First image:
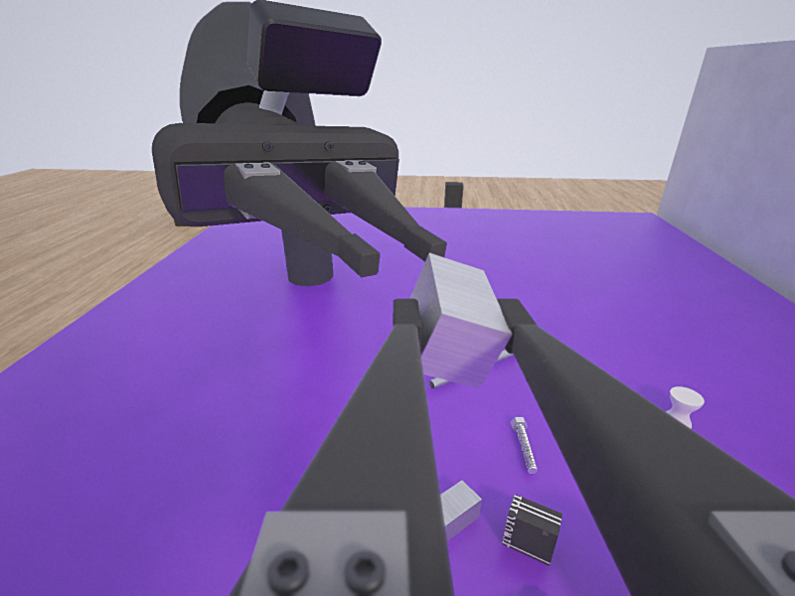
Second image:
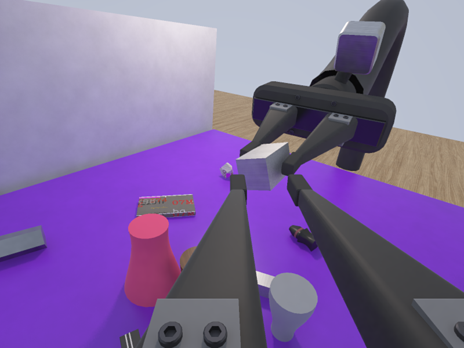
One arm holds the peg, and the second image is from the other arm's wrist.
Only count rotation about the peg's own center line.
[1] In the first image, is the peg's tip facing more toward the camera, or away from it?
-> away
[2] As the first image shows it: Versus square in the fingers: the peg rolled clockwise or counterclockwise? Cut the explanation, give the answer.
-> clockwise
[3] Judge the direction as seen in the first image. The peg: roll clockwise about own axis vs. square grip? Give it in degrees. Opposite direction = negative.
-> 19
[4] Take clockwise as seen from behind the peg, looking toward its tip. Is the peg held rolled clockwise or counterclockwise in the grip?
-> clockwise
